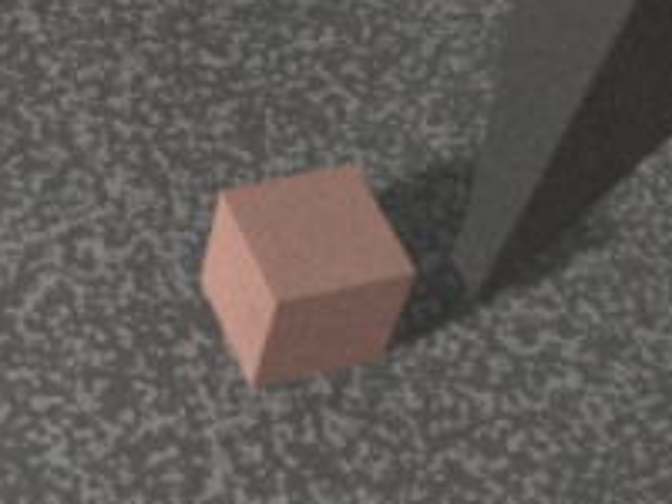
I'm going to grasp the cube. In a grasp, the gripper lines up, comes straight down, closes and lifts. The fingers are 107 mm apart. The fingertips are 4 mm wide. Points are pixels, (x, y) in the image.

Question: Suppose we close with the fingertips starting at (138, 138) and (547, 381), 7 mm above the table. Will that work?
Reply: No.
